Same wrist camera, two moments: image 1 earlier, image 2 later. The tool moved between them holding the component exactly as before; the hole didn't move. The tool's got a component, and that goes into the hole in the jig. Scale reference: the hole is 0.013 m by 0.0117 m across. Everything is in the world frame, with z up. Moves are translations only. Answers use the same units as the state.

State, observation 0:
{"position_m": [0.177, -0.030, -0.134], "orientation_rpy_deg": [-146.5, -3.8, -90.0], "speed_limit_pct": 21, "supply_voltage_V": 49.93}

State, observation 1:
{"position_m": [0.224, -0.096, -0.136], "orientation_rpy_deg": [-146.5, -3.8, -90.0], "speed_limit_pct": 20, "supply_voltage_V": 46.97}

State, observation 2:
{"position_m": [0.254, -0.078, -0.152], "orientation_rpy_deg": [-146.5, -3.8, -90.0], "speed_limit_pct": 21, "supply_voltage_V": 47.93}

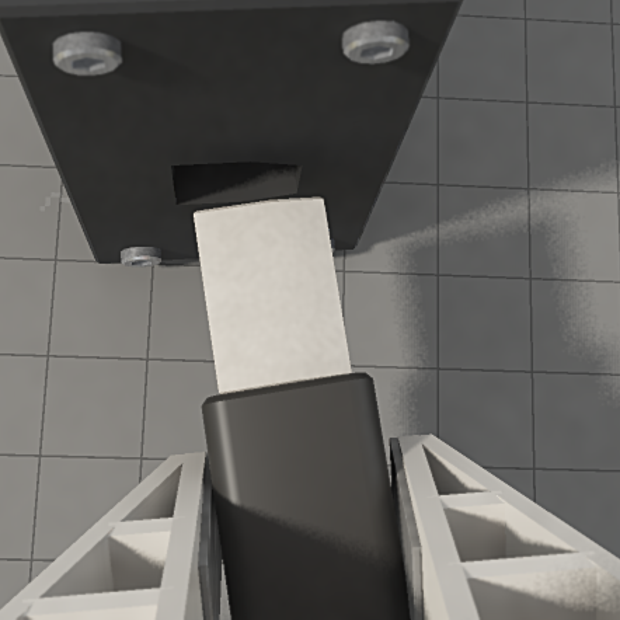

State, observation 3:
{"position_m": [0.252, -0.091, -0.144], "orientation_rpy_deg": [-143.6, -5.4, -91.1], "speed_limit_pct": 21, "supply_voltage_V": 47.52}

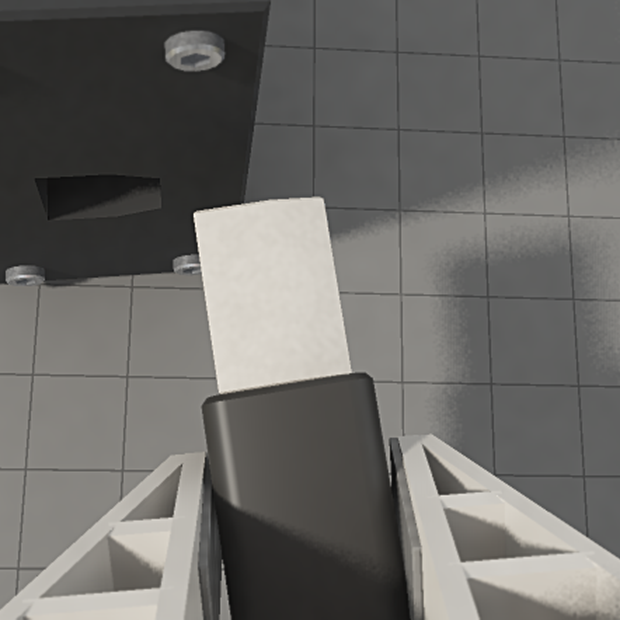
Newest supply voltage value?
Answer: 47.52 V

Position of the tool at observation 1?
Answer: [0.224, -0.096, -0.136]
